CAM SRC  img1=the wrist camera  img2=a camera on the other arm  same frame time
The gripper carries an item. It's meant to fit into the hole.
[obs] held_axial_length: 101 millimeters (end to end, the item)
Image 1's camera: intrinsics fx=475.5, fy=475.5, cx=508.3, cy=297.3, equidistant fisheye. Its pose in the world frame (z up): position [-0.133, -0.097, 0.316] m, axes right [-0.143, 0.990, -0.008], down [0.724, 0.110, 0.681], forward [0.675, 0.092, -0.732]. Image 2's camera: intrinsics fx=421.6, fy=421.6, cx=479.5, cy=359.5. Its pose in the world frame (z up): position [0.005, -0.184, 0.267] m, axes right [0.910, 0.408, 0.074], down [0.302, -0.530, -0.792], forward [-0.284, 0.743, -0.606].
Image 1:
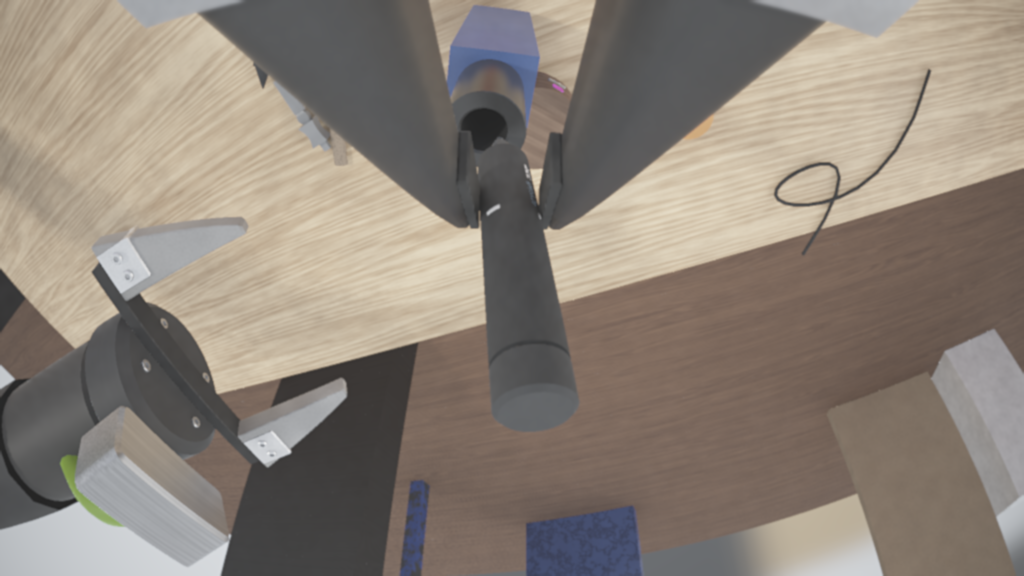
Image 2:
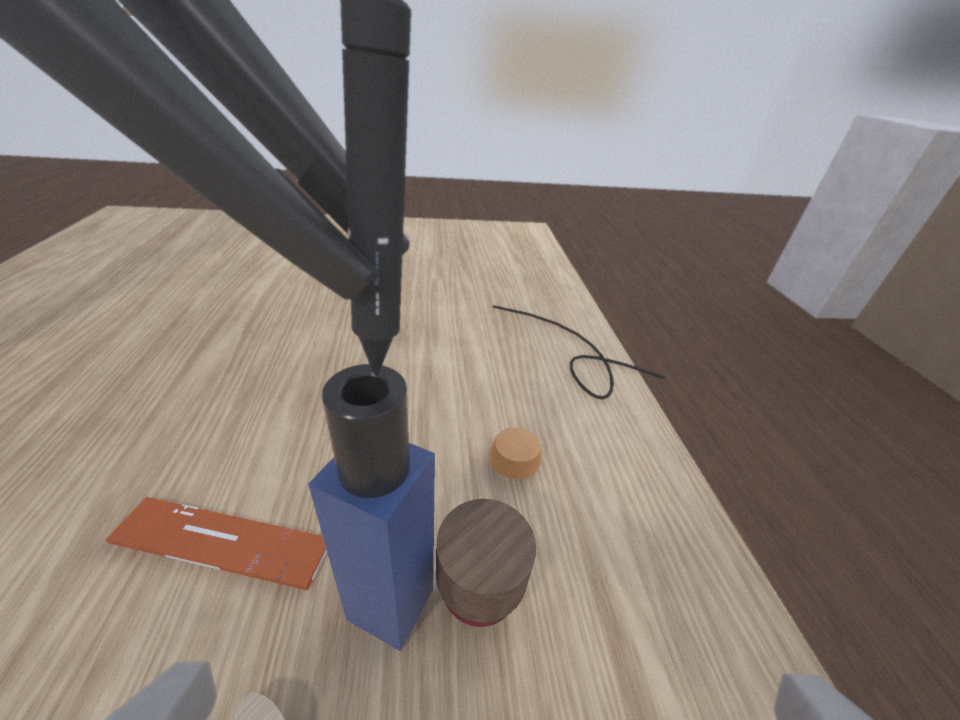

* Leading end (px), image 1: (499, 138)
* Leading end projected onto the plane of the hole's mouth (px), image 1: (499, 135)
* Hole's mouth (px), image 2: (364, 388)
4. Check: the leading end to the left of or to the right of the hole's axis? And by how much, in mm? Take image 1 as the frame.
5.3 mm right
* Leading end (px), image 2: (376, 374)
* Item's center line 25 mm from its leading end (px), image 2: (376, 310)
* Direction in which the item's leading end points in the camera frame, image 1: [-0.08, -0.71, 0.70]
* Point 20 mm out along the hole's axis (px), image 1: (480, 156)
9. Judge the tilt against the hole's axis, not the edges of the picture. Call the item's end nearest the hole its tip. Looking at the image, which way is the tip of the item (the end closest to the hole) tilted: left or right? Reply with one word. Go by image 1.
left
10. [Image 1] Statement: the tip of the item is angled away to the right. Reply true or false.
false
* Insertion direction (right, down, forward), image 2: [-0.07, 0.79, 0.61]
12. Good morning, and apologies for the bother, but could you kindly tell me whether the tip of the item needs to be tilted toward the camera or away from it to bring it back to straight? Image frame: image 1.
Away
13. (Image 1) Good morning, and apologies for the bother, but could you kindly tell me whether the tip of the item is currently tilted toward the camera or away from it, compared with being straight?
Toward
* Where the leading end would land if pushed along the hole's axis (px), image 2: (376, 380)
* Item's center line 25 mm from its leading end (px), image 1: (504, 176)
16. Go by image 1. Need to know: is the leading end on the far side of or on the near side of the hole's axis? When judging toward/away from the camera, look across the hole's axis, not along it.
Far side
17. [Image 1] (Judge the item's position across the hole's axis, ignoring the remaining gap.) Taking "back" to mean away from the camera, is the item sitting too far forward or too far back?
too far back
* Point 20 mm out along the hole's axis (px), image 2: (359, 340)
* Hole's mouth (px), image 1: (483, 130)
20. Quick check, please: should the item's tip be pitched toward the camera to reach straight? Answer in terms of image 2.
No
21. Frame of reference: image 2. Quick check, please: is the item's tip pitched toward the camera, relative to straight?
Yes
